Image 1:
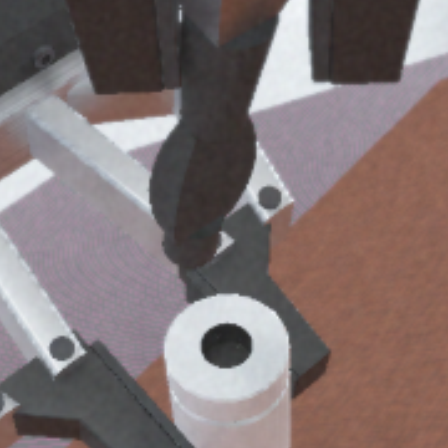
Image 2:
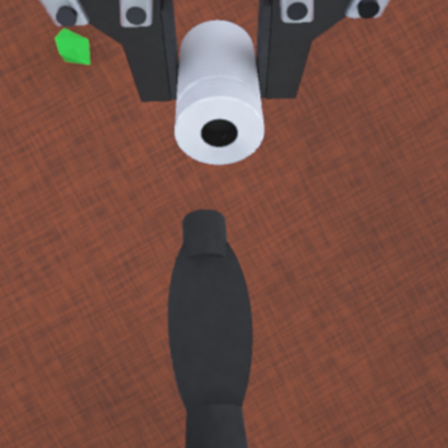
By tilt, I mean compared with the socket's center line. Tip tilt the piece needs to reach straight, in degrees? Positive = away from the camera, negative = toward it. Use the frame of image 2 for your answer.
+10.5°

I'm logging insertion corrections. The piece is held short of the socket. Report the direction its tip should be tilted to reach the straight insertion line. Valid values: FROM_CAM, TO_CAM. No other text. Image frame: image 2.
FROM_CAM

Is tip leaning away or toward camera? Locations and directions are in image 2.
toward

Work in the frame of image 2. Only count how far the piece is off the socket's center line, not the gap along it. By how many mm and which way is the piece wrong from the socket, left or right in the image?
3.4 mm left

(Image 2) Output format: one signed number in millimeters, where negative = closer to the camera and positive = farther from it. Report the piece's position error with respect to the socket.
-2.6

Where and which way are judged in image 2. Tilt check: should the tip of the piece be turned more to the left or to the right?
right

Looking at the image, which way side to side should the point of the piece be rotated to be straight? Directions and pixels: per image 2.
Right
